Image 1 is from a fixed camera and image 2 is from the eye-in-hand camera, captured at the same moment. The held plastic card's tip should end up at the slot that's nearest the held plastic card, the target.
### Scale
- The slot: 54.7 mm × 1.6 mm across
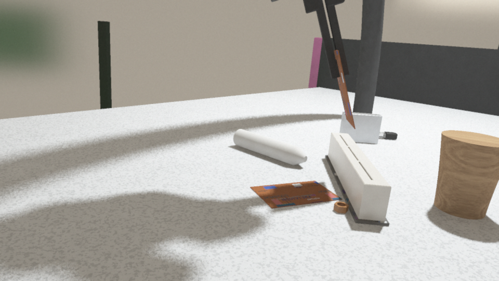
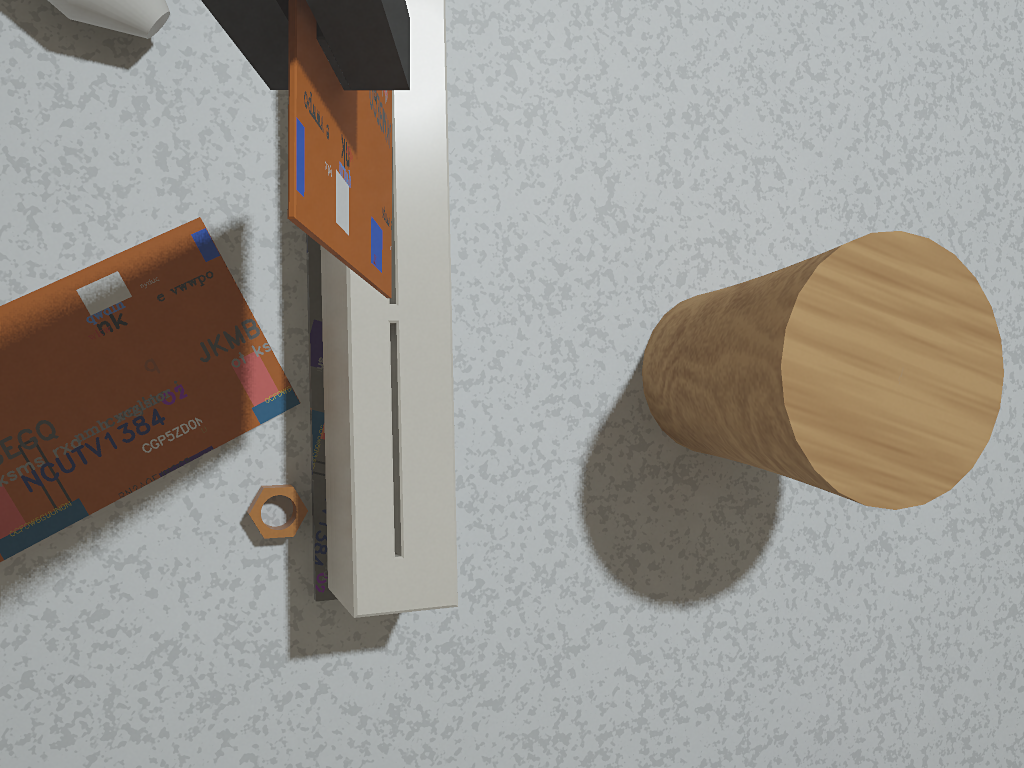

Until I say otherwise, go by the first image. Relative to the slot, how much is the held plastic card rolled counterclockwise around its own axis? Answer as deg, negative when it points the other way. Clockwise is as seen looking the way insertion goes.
-1
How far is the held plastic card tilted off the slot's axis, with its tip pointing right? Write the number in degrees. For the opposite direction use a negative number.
20
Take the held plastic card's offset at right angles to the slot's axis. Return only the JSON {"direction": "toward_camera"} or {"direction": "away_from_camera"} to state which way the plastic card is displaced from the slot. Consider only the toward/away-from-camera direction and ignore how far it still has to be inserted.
{"direction": "toward_camera"}
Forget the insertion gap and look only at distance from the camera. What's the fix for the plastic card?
Move it away from the camera.
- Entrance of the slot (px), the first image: x=353, y=153
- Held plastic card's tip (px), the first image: x=350, y=123
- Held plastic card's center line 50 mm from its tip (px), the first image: x=341, y=81
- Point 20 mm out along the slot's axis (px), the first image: x=355, y=136
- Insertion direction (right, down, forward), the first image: [-0.08, 0.96, 0.27]
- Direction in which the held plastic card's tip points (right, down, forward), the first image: [0.27, 0.94, 0.22]
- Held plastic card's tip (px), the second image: x=389, y=160
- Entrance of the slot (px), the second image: x=390, y=186
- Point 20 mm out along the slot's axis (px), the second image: x=412, y=168
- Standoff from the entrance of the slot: 35.3 mm
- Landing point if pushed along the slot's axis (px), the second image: x=354, y=193
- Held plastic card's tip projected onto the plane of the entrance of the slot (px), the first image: x=346, y=153
